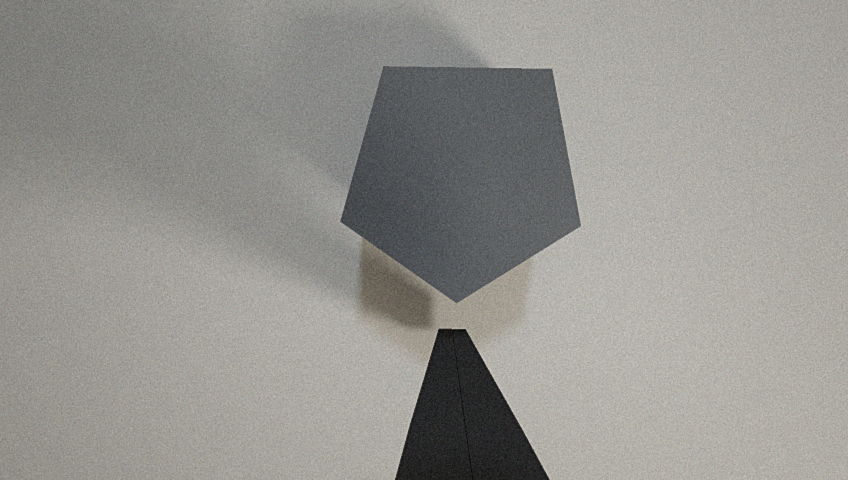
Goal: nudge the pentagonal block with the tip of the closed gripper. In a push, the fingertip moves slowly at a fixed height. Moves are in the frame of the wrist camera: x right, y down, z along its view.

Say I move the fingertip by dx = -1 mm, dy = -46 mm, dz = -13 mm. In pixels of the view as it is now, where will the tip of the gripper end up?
[452, 226]

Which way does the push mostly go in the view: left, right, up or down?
up

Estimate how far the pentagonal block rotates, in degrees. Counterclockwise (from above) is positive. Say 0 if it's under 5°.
0
